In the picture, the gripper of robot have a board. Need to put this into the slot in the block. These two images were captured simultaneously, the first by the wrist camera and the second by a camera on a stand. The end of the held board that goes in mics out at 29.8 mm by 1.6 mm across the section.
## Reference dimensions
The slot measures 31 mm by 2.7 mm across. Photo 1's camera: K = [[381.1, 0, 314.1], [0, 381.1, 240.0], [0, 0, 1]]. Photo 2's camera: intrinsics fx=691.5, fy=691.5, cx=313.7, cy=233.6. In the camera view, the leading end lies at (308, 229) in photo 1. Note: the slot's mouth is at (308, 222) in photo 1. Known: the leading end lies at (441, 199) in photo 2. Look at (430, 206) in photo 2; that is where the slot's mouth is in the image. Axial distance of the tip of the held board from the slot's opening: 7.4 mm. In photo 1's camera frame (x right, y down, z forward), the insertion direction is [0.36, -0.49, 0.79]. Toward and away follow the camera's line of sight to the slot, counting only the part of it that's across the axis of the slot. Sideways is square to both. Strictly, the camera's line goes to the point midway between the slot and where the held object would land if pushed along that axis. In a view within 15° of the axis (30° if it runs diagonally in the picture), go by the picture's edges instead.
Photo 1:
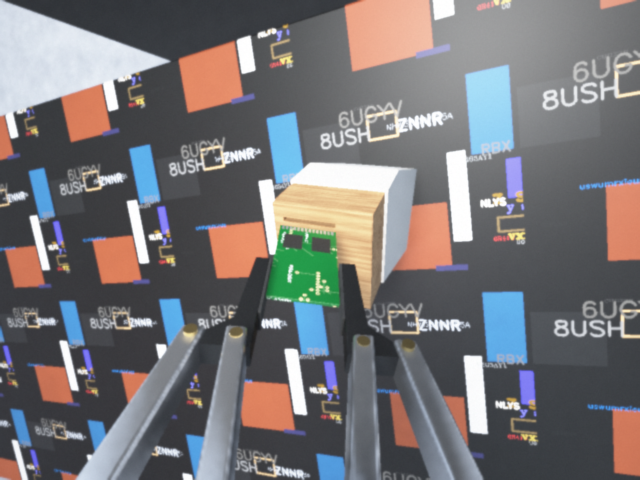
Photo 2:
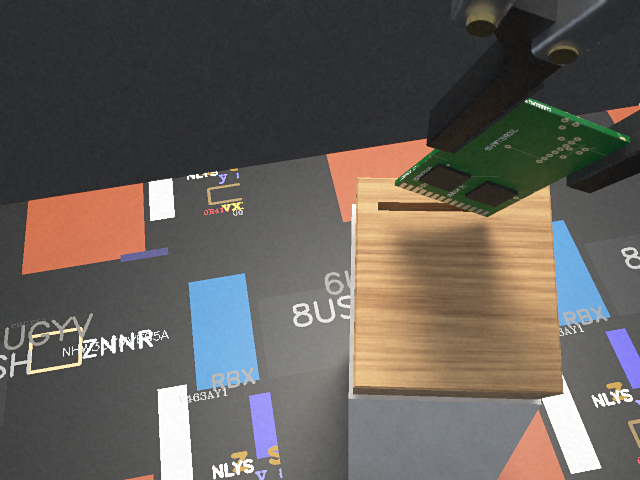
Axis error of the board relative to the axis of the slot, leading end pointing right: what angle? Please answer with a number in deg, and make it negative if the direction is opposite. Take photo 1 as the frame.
-16
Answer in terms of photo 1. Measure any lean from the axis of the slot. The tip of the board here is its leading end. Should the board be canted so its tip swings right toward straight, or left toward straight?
Right
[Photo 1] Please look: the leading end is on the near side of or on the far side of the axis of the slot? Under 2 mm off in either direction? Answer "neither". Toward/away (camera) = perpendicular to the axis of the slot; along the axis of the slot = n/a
neither
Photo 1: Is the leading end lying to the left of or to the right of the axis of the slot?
right
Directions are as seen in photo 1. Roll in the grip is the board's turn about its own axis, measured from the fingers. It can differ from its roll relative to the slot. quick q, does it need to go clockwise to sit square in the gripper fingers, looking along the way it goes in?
no
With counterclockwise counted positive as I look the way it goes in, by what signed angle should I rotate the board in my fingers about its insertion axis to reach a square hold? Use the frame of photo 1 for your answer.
4°
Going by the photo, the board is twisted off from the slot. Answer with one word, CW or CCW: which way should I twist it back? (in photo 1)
CCW
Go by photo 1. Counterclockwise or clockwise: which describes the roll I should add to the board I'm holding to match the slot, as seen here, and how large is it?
Counterclockwise, 11°.
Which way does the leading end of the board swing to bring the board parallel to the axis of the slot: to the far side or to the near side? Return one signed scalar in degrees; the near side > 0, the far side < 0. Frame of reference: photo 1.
12
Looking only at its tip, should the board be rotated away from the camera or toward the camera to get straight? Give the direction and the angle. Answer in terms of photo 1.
Toward the camera, 12°
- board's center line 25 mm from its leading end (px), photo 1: (306, 255)
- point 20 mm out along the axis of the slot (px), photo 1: (294, 240)
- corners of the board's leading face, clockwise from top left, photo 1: (280, 224), (335, 231), (335, 234), (280, 227)
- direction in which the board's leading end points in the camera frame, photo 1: [0.02, -0.52, 0.85]
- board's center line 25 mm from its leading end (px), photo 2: (487, 170)
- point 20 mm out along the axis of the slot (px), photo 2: (438, 183)
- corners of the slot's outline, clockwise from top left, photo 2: (377, 201), (482, 203), (482, 212), (377, 210)
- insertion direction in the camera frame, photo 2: [0.05, 0.28, 0.96]
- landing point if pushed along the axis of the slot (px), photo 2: (438, 207)
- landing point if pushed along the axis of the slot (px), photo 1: (313, 223)
